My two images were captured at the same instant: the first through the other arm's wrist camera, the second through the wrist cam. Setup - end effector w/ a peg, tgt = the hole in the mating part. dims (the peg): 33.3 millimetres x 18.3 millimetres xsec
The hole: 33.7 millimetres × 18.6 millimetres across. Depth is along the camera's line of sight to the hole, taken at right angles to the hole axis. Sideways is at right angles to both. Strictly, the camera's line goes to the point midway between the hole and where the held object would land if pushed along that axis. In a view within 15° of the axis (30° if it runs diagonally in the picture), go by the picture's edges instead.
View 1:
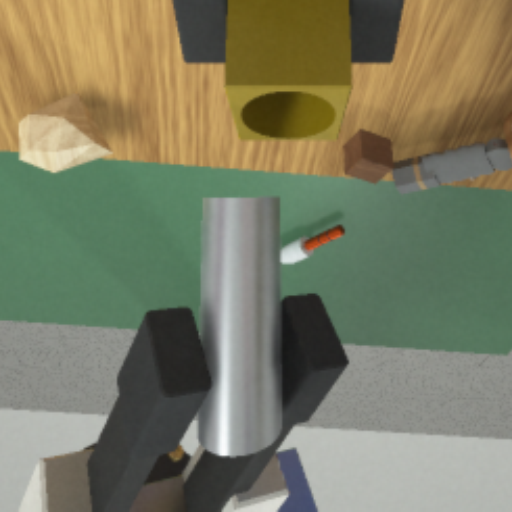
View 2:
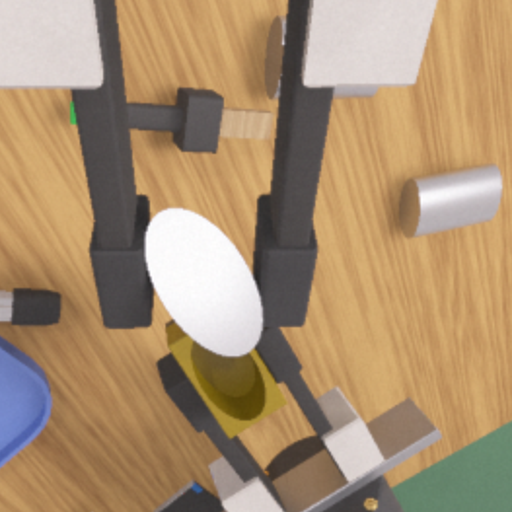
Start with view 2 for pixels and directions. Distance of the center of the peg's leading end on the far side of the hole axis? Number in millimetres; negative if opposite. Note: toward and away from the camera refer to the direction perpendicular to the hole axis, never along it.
-36
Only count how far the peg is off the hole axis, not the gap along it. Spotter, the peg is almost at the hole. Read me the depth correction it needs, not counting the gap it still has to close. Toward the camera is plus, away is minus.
-36 mm
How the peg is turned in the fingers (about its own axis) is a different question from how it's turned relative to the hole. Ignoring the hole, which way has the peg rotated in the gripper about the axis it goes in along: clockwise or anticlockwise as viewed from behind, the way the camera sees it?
anticlockwise
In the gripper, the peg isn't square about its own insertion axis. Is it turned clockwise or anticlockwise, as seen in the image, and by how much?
anticlockwise, 32°
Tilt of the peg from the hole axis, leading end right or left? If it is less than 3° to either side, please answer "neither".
neither
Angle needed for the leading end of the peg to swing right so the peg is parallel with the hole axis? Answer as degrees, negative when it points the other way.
-2
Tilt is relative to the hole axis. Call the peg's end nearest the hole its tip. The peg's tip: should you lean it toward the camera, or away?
toward
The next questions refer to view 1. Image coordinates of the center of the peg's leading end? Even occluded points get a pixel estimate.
(241, 197)
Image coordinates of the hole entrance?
(288, 117)
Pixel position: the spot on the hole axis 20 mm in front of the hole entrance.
(288, 224)
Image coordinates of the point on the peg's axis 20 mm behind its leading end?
(241, 287)
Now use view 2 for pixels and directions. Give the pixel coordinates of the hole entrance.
(228, 375)
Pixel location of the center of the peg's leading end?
(204, 269)
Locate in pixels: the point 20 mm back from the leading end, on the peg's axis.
(204, 274)
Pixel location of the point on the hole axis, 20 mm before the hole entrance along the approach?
(238, 401)
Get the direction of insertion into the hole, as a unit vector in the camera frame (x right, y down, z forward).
[-0.10, -0.19, 0.98]
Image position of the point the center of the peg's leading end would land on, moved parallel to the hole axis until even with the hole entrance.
(201, 264)
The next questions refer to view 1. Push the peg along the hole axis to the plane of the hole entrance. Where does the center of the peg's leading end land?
(243, 156)
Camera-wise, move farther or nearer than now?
Nearer
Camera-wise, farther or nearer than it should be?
Farther
